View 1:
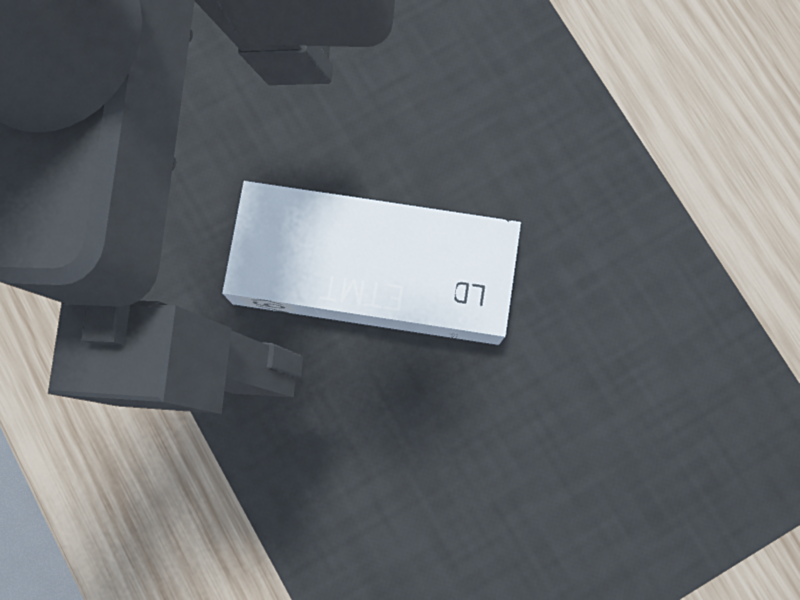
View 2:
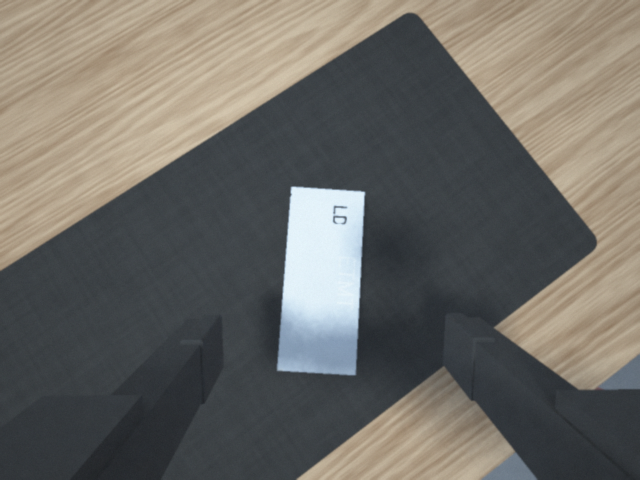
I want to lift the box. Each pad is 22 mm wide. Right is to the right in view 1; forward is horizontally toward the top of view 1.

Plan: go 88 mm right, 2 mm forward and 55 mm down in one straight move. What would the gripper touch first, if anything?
Nothing
